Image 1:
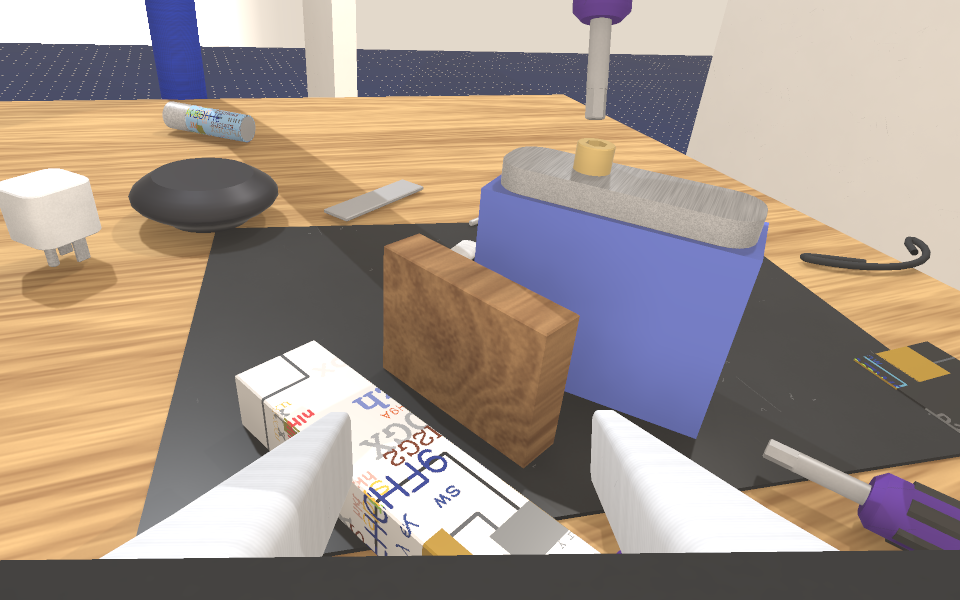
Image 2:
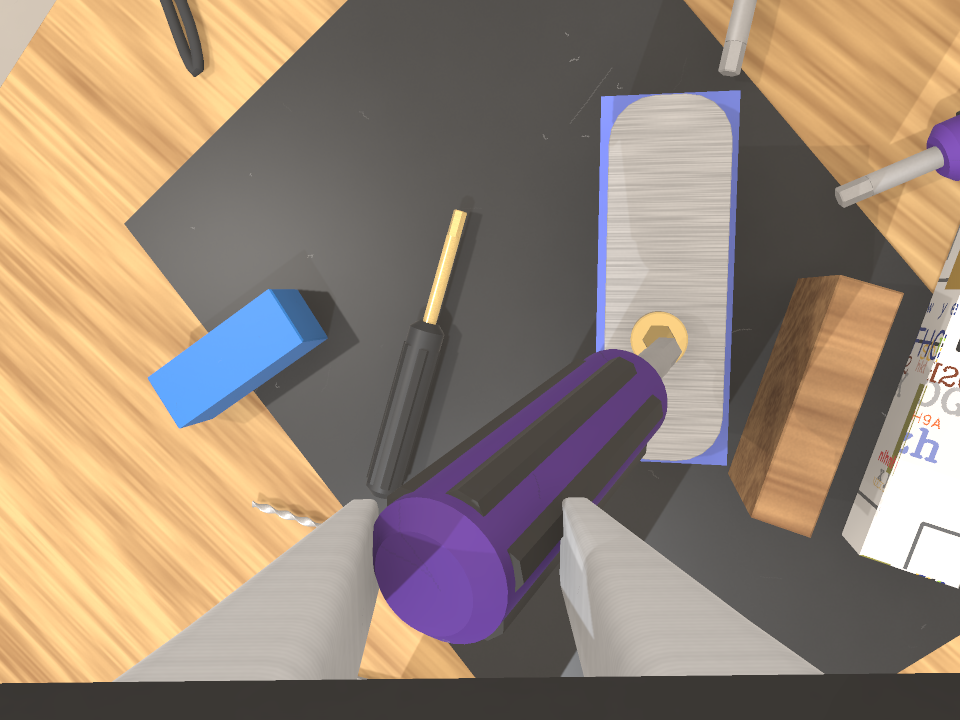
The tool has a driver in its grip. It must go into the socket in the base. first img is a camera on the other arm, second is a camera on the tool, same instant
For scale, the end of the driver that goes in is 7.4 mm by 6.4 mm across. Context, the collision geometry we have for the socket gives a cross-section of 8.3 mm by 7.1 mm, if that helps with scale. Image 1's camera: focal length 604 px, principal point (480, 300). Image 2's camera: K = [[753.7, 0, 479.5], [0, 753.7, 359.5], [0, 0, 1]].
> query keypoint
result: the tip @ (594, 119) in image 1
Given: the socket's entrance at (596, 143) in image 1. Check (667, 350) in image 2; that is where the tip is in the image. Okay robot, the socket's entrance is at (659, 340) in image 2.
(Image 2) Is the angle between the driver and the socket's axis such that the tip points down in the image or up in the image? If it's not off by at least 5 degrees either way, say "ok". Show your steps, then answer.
Tip at (667, 350)
50 mm back along its center line: (591, 422)
If it were straight, that would be at (679, 371)
The difference has a component of 55.8 px down in the image
At about 5.57 px/mm, that's 55.8 / 5.57 = 10.0 mm
Its rear end leans asin(10.0 / 50) = 12° that way, so its tip points up in the image
Answer: up
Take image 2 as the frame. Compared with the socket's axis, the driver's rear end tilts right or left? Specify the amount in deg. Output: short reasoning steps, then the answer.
Tip at (667, 350)
50 mm back along its center line: (591, 422)
If it were straight, that would be at (679, 371)
The difference has a component of 86.8 px left
At about 5.73 px/mm, that's 86.8 / 5.73 = 15.1 mm
Its rear end leans asin(15.1 / 50) = 18° that way, so its tip points right
Answer: 18 degrees left
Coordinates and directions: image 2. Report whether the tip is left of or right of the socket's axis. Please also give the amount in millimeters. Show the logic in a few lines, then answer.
Tip at (667, 350), socket at (659, 340)
Gap along the axis ≈ 8.8 mm
Pushed straight in, it lands at (665, 347)
Its miss has a component of 6.7 px right
Scale that way ≈ 4.12 px/mm
Offset = 6.7 / 4.12 = 1.6 mm
Answer: 1.6 mm right
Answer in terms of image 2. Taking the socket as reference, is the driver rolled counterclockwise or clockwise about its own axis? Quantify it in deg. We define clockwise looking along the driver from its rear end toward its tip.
0 degrees
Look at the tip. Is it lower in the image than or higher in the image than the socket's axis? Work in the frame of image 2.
lower
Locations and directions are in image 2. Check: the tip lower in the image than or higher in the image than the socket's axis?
lower
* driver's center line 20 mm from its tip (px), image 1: (598, 59)
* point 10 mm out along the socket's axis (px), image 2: (660, 342)
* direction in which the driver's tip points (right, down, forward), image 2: [0.48, -0.27, 0.83]
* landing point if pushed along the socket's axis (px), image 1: (590, 143)
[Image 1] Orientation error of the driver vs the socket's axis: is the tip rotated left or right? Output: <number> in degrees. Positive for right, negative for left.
7
